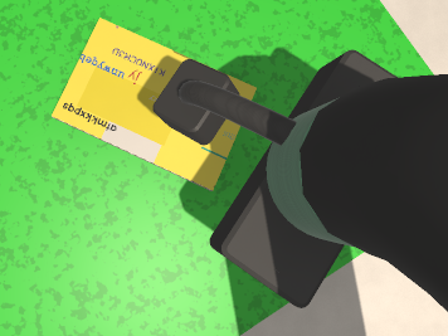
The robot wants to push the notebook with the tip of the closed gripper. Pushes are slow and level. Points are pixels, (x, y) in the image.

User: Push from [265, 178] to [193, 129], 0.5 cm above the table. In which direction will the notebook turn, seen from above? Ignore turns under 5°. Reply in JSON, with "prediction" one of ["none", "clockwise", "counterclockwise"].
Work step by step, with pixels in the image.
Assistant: In the image, it goes mostly left.
The center of mass is at [154, 103].
The push's line passes through the center of mass.
Pushing left, through the center of mass, slides it with almost no turn.
Answer: {"prediction": "none"}
